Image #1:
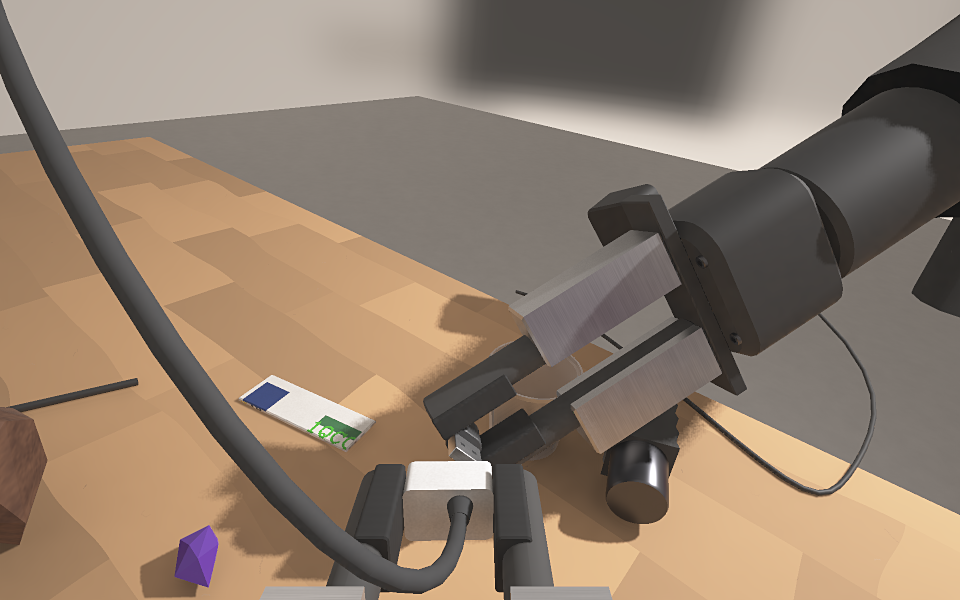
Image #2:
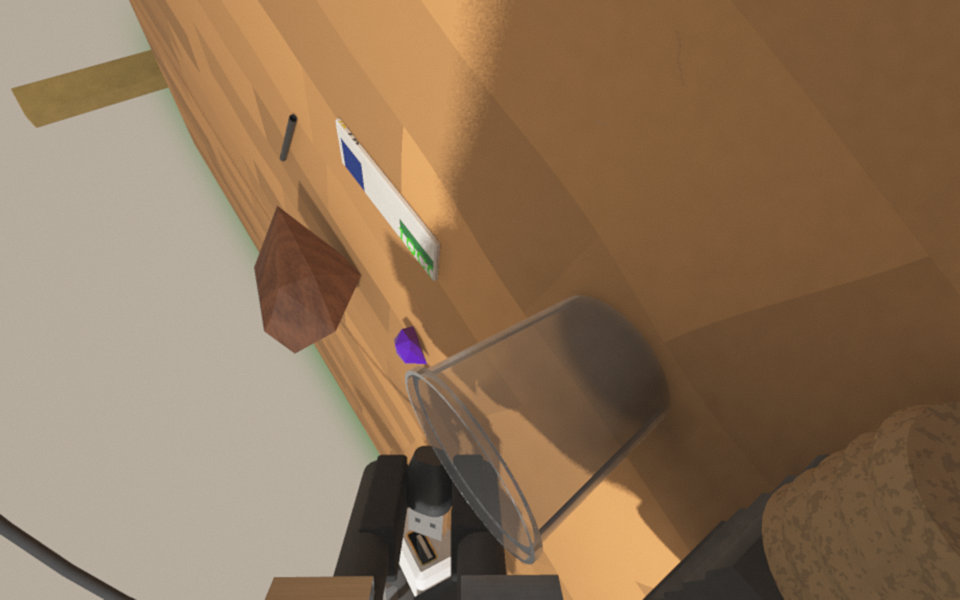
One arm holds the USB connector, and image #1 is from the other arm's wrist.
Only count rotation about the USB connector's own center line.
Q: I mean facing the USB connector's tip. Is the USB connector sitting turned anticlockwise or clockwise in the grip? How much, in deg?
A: anticlockwise, 21°

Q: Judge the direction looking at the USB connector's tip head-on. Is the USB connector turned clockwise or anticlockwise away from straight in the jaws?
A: anticlockwise

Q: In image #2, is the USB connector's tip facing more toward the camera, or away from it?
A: away
